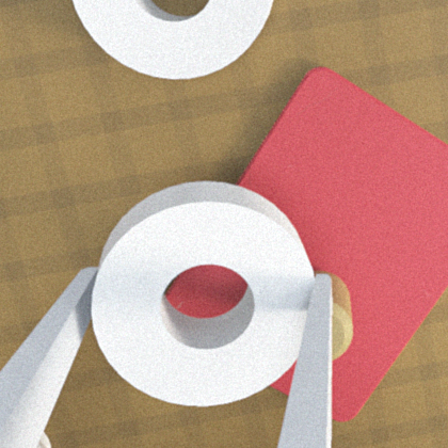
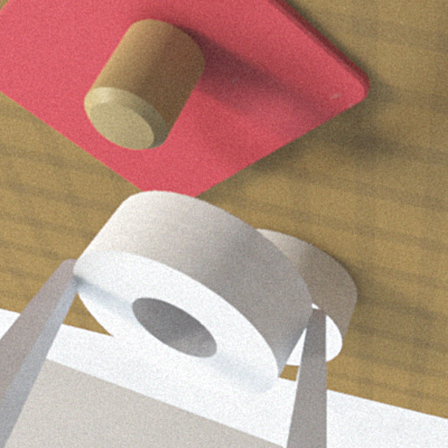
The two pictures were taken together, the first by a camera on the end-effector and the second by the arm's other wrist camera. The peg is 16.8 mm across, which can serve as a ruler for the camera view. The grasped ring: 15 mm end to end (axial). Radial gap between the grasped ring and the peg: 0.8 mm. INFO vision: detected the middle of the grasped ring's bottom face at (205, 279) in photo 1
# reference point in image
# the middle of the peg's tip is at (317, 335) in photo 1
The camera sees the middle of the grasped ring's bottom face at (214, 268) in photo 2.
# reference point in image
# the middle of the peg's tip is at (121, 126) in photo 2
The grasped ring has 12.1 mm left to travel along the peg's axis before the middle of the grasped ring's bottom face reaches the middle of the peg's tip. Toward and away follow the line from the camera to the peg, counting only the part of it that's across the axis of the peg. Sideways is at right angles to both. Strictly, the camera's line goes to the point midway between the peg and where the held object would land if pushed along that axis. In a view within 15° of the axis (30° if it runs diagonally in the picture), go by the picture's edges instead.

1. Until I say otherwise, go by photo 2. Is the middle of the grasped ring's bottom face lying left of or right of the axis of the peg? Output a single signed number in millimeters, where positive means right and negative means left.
28.2
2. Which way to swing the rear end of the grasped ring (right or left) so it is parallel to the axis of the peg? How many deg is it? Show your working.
Leading end at (214, 268)
10 mm back along its center line: (189, 306)
If it were straight, that would be at (195, 309)
The difference has a component of 7.4 px left
At about 5.18 px/mm, that's 7.4 / 5.18 = 1.4 mm
Its rear end leans asin(1.4 / 10) = 8° that way, so its leading end points right
Answer: 8° right
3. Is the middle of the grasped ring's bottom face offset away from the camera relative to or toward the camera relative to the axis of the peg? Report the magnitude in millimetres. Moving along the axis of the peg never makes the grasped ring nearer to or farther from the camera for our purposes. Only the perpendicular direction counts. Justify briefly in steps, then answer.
Photo 2: leading end at (214, 268), peg at (121, 126)
Photo 1: leading end at (205, 279), peg at (317, 335)
Let g be the gap along the axis, d the offset away from photo 2's camera, and s the offset to the right in photo 2
s ≈ 28.2 mm
In photo 2 it looks 15.7 mm out along the axis: 0.83 g + 0.55 d - 0.05 s = 15.7
In photo 1 it looks -12.5 mm out along the axis: 0.42 g - 0.88 d - 0.23 s = -12.5
Solving: g = 12.2 mm, d = 12.7 mm
Answer: 12.7 mm away
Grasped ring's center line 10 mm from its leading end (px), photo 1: (207, 296)
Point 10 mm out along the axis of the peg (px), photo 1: (317, 354)
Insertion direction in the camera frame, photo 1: [-0.10, -0.28, 0.95]
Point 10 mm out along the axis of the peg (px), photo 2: (98, 165)
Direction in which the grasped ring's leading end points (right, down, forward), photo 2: [0.38, -0.71, 0.59]
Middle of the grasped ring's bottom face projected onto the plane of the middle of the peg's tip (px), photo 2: (235, 221)
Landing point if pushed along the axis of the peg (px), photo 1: (211, 259)
